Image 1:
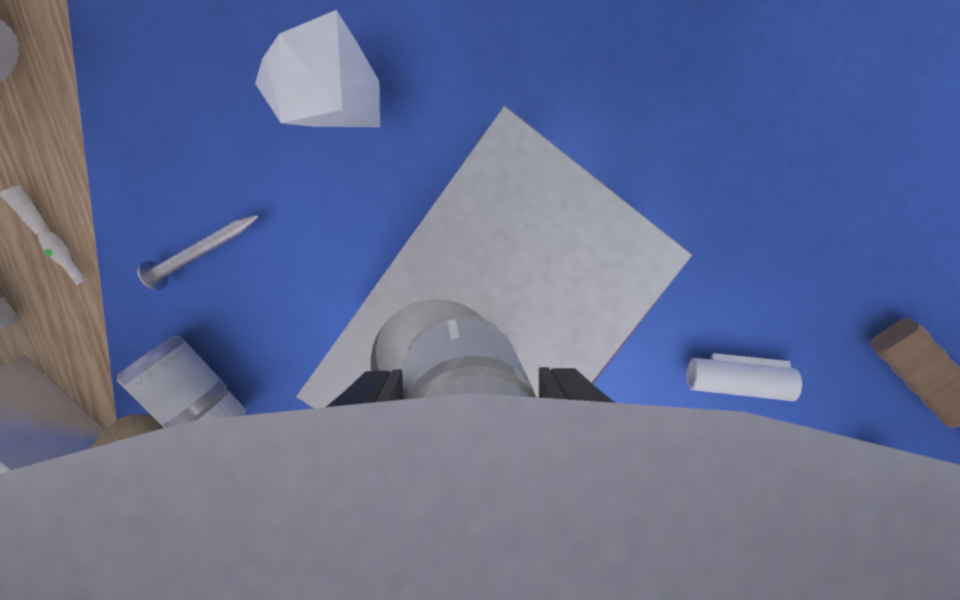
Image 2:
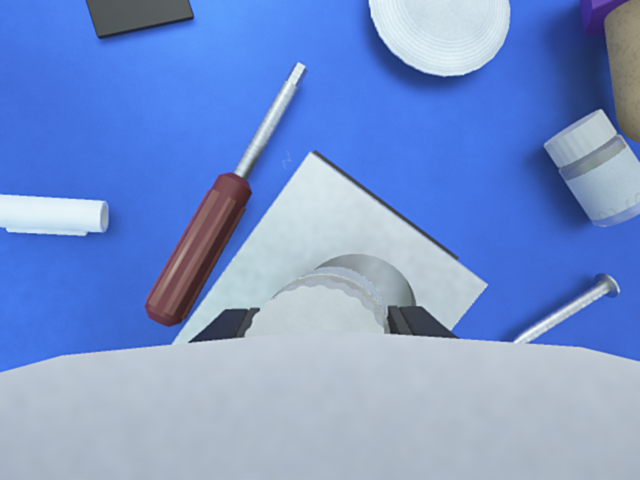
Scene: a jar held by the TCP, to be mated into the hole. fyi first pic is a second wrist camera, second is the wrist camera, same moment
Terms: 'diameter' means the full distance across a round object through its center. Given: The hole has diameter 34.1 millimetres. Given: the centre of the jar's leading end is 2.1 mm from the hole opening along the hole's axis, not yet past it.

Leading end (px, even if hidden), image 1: (459,364)
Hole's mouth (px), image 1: (436,364)
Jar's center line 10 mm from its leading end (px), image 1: (463,382)
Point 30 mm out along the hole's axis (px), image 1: (431,406)
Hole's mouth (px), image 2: (355,314)
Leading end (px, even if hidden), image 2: (334,317)
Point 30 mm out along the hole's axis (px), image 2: (361,356)
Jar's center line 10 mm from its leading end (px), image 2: (331,324)
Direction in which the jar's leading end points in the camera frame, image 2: [0.08, -0.01, 1.00]
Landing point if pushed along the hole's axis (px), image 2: (334,315)
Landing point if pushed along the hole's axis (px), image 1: (459,362)
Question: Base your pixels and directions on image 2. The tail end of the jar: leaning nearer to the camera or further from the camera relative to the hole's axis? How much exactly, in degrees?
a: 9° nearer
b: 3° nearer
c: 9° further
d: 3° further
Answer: a
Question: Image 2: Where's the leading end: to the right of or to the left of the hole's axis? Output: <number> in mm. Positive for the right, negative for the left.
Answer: -6
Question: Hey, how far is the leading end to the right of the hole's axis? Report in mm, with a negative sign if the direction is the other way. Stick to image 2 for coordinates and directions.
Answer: -6
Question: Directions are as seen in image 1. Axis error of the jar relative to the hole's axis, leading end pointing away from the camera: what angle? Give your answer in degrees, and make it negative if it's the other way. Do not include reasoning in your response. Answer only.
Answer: -8
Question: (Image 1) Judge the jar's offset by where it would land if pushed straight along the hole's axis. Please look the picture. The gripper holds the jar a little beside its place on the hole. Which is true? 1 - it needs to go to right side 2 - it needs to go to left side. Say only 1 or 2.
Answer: 2
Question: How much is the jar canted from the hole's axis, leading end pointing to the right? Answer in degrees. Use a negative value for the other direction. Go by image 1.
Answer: -5
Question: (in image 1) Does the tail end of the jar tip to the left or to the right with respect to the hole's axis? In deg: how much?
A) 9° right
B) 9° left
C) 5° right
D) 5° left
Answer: C
